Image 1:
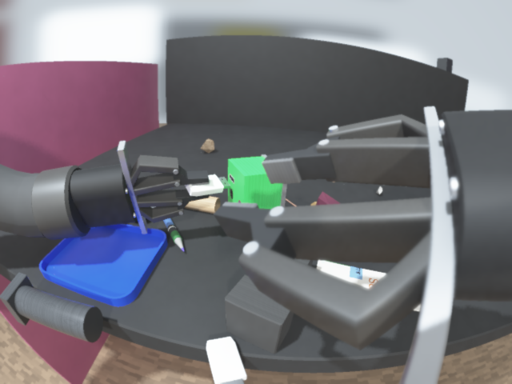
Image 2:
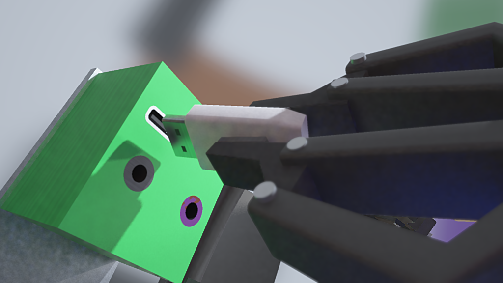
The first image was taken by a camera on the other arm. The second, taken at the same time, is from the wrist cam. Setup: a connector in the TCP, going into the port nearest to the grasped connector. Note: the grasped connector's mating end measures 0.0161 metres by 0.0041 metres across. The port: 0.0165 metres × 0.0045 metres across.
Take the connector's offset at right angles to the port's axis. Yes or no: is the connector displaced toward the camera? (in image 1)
No

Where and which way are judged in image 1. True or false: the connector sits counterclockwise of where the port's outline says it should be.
False.

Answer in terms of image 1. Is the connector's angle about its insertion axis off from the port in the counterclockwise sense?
No.

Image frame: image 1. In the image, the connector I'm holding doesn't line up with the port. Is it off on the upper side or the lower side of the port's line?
lower

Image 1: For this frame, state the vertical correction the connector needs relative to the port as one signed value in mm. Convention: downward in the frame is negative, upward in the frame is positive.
+3.5 mm

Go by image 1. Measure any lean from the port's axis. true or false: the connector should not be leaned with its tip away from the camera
true

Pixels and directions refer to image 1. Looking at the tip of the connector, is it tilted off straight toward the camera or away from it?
Away
